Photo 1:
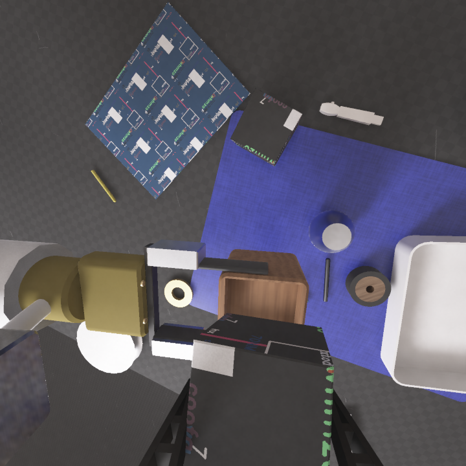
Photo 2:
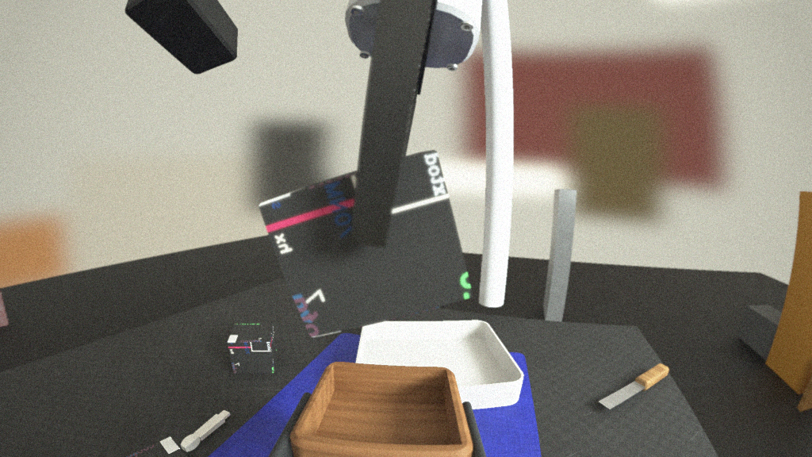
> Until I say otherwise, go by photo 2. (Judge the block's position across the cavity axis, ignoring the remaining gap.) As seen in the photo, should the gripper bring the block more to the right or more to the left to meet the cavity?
It should bring it more to the left.
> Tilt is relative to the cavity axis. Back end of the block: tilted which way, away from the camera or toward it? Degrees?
Toward the camera, 9°
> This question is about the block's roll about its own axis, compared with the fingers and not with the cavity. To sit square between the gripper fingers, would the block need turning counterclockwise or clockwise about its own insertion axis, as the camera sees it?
Counterclockwise
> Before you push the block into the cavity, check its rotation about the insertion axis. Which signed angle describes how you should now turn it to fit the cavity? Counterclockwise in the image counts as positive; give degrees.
-2°
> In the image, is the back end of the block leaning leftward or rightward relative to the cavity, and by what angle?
Leftward, 18°
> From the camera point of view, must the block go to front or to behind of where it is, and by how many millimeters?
To front, 5.0 mm
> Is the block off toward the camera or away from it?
away
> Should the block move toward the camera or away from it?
toward
